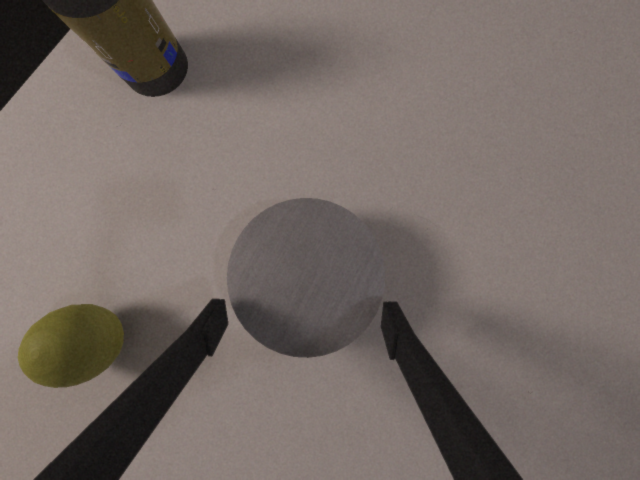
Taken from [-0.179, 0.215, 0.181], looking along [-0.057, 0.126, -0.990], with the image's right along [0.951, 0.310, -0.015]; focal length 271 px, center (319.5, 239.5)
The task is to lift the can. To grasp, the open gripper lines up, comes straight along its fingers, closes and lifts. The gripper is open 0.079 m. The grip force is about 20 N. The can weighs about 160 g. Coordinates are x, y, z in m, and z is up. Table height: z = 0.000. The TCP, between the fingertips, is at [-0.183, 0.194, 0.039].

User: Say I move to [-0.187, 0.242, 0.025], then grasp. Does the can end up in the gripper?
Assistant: No

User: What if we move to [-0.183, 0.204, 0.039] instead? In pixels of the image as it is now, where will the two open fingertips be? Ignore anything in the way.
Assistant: [233, 294] and [386, 296]
